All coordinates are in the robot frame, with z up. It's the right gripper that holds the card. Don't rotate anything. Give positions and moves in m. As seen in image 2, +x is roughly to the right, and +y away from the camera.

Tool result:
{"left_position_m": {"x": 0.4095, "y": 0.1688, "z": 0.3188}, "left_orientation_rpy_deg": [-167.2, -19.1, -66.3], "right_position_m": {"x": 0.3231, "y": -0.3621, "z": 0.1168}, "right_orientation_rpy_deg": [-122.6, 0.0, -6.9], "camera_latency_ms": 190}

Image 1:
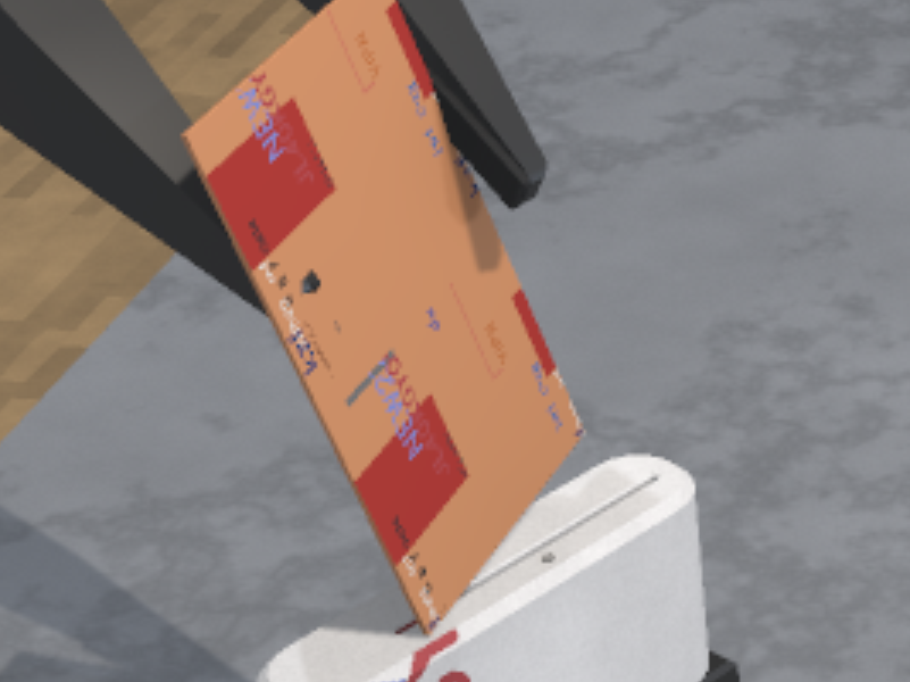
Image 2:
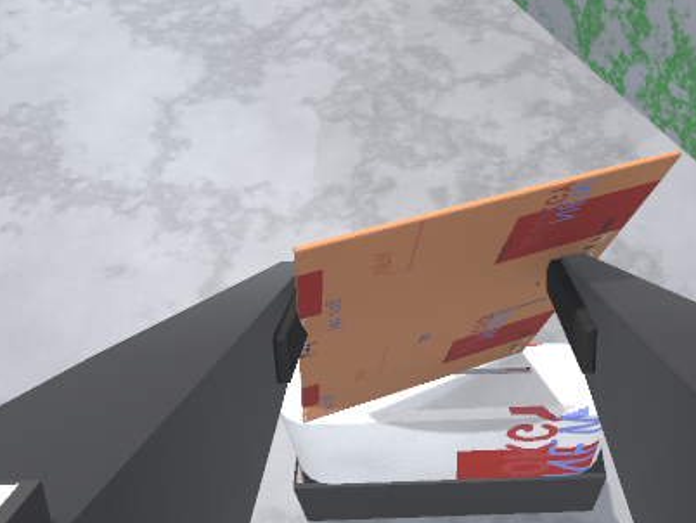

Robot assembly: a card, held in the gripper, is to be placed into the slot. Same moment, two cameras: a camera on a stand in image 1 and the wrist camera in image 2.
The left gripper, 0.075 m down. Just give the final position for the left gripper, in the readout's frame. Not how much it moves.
{"x": 0.4095, "y": 0.1688, "z": 0.2438}

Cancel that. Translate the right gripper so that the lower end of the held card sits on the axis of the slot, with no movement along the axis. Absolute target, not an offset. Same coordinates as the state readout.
{"x": 0.3232, "y": -0.3577, "z": 0.1168}

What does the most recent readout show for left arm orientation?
[-167.2, -19.1, -66.3]
